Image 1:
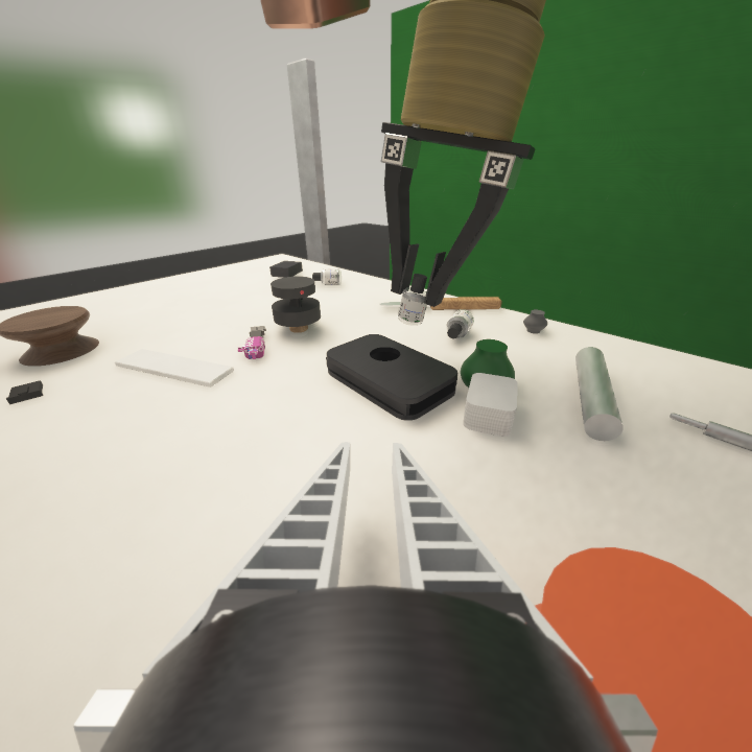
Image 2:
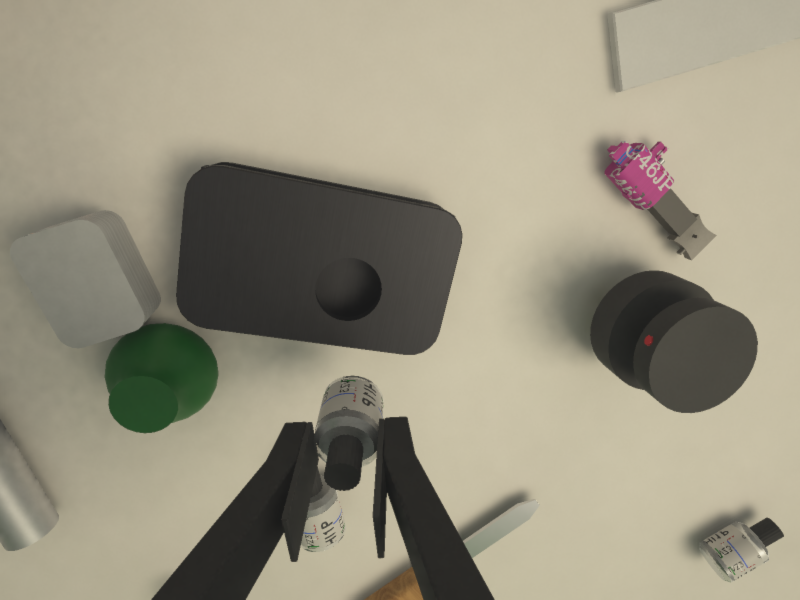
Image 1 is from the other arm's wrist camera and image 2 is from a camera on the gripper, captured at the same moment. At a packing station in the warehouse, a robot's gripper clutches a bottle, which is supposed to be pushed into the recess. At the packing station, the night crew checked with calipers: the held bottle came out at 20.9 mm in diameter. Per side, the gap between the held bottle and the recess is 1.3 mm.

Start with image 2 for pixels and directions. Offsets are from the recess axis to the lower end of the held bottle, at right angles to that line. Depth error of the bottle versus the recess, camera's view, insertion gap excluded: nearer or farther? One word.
farther
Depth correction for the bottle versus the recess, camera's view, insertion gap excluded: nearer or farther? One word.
nearer
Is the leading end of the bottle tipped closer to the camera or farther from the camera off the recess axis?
closer
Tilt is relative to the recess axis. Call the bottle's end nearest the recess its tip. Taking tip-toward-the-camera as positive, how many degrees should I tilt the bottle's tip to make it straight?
-5 degrees
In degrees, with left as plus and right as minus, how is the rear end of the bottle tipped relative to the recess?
+9°
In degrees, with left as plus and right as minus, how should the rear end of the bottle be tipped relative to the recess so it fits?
-9°
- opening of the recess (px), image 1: (385, 353)
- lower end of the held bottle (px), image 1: (409, 321)
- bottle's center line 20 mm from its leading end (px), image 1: (415, 298)
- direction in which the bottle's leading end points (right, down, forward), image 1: [-0.17, 0.84, 0.51]
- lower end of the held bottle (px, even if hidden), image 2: (353, 397)
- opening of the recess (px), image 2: (348, 290)
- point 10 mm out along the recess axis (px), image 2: (350, 299)
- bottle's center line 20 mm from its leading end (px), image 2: (348, 435)
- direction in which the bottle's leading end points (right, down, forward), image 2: [0.01, -0.43, 0.90]
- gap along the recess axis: 15 mm
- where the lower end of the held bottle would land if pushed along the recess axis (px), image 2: (351, 377)
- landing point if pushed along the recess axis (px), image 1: (408, 338)
